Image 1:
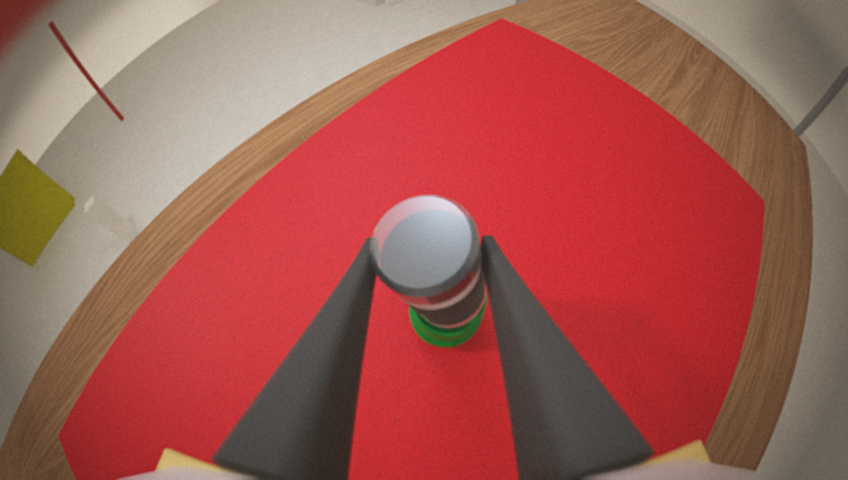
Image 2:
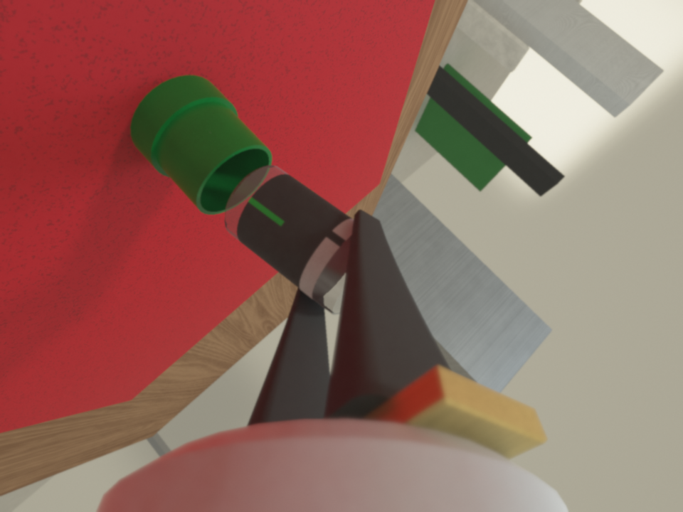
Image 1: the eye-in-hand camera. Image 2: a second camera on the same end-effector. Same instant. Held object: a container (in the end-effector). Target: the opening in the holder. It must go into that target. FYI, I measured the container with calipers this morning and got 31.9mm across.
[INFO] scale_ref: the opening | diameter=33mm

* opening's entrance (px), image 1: [448, 297]
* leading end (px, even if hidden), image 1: [449, 292]
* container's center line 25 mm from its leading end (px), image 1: [439, 274]
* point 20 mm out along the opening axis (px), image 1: [450, 285]
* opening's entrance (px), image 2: [236, 181]
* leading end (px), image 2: [252, 198]
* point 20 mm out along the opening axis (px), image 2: [269, 217]
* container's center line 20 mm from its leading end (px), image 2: [290, 227]
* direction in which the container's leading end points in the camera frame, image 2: [-0.78, -0.57, 0.24]
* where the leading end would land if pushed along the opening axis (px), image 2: [236, 181]
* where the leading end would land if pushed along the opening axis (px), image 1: [448, 298]
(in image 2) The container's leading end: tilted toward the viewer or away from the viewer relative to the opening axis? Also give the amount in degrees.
6° away
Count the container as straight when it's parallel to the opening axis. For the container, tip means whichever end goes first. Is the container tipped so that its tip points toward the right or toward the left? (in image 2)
Its tip points toward the left.
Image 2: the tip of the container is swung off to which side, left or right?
left
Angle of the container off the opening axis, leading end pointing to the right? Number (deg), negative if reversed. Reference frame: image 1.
+11
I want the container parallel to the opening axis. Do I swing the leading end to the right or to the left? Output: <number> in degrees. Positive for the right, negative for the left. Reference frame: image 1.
-11
